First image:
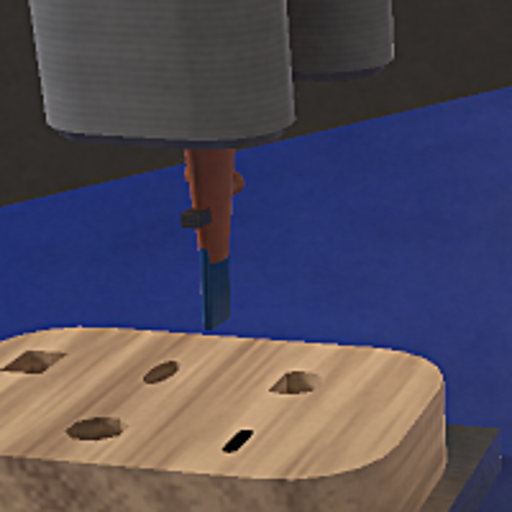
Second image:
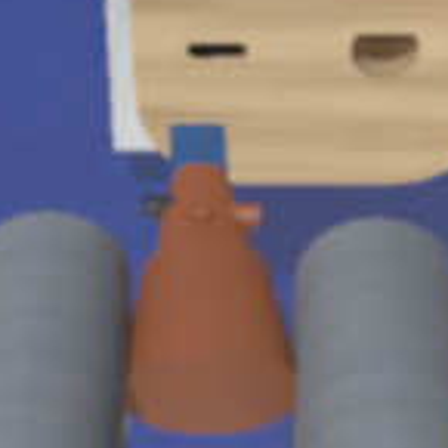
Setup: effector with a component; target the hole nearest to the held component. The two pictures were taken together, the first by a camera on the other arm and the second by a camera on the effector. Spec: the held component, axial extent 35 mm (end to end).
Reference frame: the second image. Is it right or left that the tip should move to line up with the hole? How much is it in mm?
1.7 mm right

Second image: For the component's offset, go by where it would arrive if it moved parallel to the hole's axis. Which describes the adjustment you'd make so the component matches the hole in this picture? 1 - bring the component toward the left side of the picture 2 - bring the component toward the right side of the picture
2

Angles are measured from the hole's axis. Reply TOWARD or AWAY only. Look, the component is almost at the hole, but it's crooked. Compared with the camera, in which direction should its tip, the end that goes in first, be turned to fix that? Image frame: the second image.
AWAY

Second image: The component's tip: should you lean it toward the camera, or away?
away
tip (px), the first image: (217,322)
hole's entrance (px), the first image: (238,441)
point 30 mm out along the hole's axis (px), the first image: (209,159)
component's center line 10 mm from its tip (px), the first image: (213,225)
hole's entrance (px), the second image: (216,50)
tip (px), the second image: (197,128)
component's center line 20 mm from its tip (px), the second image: (204,267)
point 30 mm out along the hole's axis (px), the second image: (212,235)
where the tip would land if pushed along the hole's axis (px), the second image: (199,48)
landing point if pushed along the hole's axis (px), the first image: (230,447)
